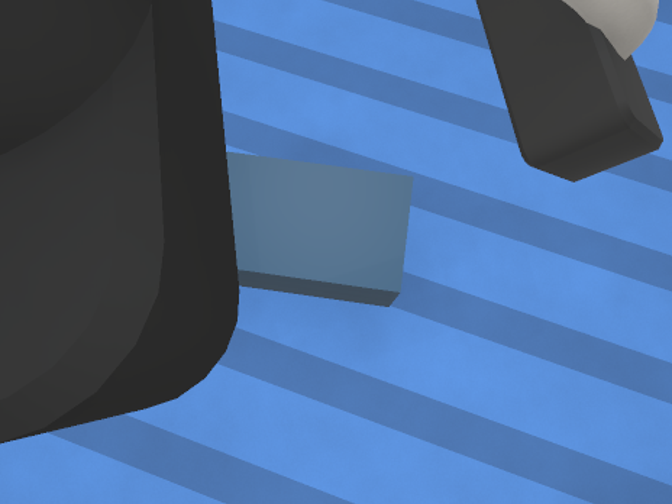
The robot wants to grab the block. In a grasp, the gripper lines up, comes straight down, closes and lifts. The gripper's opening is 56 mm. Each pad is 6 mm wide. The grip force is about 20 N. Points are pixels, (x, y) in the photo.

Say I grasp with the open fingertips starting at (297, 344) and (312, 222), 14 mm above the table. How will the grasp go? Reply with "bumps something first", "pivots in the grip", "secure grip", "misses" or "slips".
bumps something first
